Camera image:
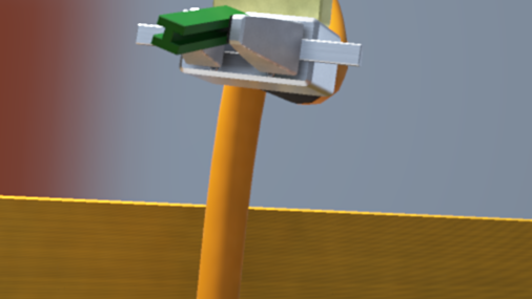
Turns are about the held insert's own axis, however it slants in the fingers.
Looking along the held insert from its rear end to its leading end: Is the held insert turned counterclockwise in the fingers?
Yes
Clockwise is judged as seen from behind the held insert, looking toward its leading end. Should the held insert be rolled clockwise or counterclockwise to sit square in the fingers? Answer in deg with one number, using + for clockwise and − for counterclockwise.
15
